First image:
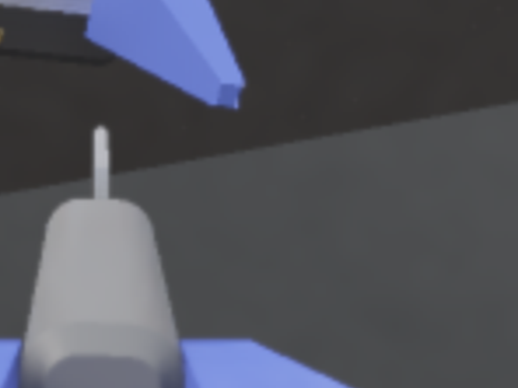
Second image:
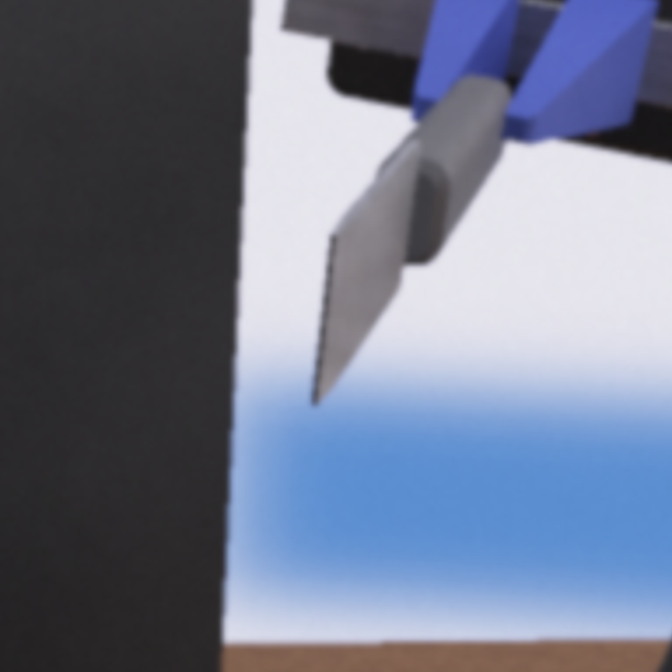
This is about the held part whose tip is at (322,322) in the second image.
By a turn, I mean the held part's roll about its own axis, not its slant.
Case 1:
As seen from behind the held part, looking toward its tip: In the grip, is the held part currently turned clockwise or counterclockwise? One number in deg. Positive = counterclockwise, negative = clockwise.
-2
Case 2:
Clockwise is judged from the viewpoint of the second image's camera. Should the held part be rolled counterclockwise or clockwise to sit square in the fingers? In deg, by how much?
Clockwise, 2 degrees
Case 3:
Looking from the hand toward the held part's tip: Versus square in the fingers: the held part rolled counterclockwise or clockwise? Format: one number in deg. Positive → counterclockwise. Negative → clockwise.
-2
